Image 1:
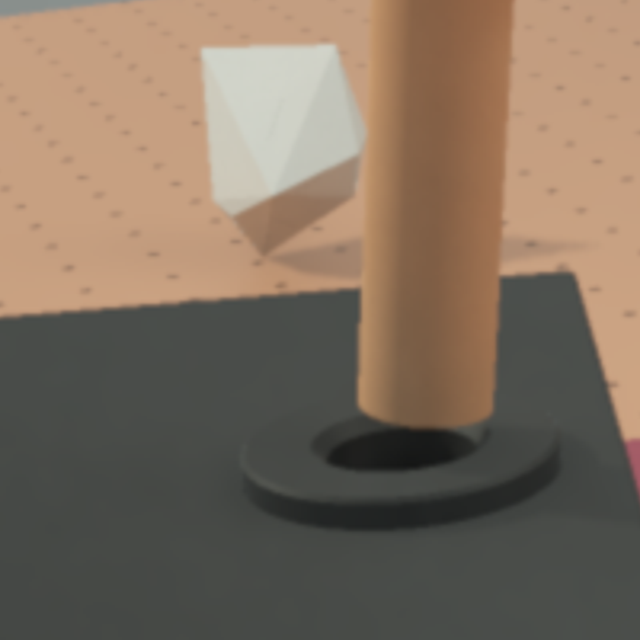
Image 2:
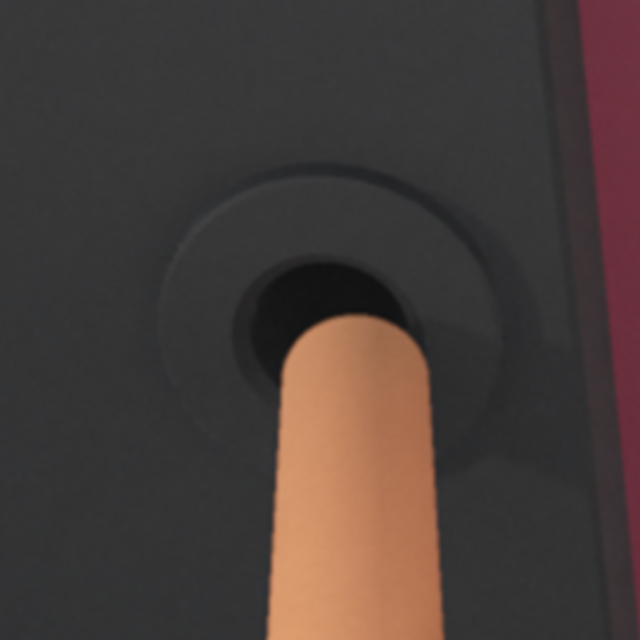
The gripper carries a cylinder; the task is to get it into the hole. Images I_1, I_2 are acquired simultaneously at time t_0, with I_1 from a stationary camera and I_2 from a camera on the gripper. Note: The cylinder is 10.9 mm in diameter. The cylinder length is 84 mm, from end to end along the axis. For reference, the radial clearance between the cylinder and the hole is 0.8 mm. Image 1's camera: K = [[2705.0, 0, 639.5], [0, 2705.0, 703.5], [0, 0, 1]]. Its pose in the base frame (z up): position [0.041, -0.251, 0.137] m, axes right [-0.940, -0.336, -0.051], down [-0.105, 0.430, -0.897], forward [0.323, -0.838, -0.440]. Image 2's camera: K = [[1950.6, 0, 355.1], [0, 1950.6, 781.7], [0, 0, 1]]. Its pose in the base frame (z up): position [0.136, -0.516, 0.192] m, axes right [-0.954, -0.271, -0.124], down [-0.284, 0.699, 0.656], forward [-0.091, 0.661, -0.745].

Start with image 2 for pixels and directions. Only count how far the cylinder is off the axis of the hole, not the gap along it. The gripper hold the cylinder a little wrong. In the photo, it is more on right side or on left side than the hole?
Right side

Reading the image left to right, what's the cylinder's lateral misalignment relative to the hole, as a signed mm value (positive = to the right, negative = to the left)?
+2.8 mm

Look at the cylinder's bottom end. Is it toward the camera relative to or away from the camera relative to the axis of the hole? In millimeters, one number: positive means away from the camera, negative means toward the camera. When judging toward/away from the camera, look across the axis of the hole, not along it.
0.5

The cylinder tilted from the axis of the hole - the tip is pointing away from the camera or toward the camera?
away

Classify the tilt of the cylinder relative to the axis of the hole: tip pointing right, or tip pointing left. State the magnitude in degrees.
left, 7°
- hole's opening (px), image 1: [400, 439]
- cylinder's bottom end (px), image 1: [425, 404]
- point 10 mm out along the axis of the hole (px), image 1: [389, 323]
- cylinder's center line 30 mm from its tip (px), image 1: [441, 34]
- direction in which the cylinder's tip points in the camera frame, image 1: [-0.07, 0.90, 0.43]
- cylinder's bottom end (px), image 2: [355, 382]
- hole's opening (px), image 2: [327, 344]
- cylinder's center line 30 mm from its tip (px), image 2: [355, 616]
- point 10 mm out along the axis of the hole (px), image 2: [309, 411]
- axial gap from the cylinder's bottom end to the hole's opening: 3.4 mm
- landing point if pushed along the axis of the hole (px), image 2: [361, 360]
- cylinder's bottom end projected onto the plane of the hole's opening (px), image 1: [429, 443]
